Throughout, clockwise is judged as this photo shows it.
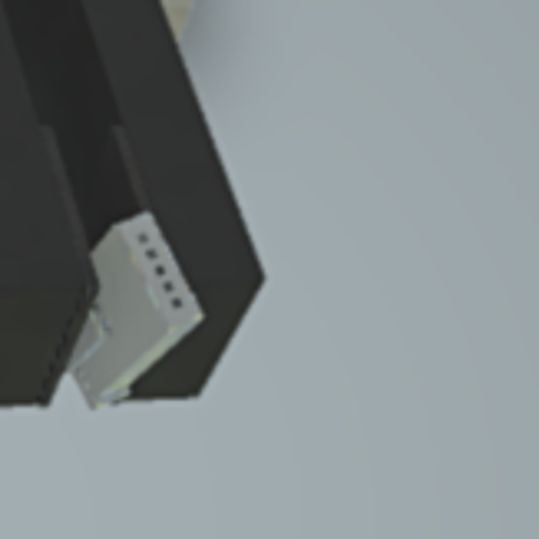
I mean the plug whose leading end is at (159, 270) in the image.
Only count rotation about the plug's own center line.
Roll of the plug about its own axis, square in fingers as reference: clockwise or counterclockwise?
counterclockwise
